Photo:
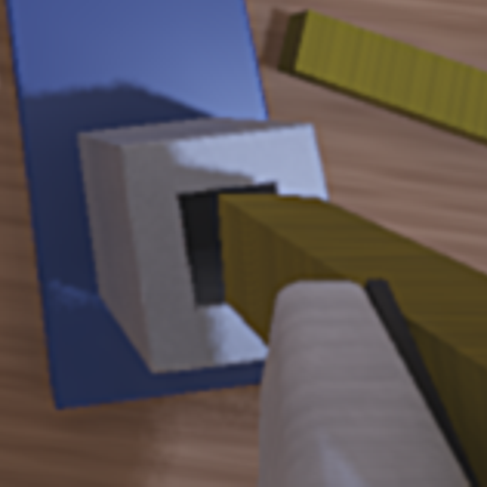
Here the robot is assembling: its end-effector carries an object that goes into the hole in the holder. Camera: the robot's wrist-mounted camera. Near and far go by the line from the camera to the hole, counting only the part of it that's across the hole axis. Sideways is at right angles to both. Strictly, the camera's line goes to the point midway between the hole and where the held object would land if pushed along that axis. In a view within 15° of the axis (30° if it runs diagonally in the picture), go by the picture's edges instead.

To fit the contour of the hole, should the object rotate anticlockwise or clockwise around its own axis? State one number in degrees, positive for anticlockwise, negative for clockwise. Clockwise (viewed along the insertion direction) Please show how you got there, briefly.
Across its leading end, its midline runs from (266, 194) to (275, 303)
Matched to the hole, that would run from (261, 195) to (280, 303)
So it's rolled about 6° clockwise
Answer: 6
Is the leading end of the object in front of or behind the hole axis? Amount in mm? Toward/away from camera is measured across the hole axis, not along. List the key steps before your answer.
Leading end at (271, 248), hole at (237, 243)
Gap along the axis ≈ 11.2 mm
Pushed straight in, it lands at (244, 235)
Its miss has a component of 4.7 px away from the viewer
Scale that way ≈ 8.33 px/mm
Offset = 4.7 / 8.33 = 0.6 mm
Answer: Behind, 0.6 mm
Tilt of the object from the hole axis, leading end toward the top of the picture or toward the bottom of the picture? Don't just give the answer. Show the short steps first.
Leading end at (271, 248)
30 mm back along its center line: (368, 318)
If it were straight, that would be at (373, 297)
The difference has a component of 20.5 px toward the bottom of the picture
At about 12.31 px/mm, that's 20.5 / 12.31 = 1.7 mm
Its tail end leans asin(1.7 / 30) = 3° that way, so its leading end points toward the top of the picture
Answer: Up
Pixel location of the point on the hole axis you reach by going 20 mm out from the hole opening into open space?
(286, 269)
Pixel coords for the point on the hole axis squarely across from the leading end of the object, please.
(262, 257)
